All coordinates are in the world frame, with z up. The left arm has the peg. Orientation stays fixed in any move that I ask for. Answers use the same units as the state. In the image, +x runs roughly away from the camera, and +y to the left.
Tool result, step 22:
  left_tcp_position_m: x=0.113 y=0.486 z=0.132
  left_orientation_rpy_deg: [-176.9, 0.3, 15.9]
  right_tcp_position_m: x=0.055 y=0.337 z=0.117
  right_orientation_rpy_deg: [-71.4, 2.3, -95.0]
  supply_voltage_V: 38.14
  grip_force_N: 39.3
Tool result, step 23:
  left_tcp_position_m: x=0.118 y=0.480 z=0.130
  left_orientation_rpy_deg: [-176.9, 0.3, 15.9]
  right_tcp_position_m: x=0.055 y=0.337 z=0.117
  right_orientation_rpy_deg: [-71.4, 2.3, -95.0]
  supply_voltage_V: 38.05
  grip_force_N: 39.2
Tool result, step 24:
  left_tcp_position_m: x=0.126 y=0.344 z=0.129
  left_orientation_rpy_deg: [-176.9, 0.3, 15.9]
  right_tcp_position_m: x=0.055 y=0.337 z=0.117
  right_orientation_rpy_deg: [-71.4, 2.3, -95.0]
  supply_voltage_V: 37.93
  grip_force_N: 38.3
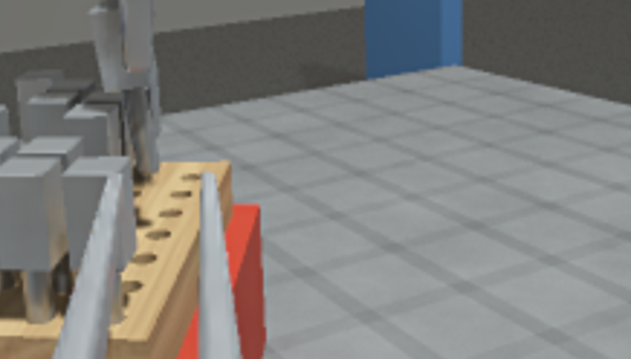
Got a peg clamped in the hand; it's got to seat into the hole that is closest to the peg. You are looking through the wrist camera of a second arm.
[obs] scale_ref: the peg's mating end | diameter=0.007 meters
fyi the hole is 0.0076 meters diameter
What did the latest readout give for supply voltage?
37.93 V
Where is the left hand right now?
x=0.126 y=0.344 z=0.129
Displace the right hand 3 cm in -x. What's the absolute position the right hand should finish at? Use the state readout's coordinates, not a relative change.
x=0.025 y=0.337 z=0.117
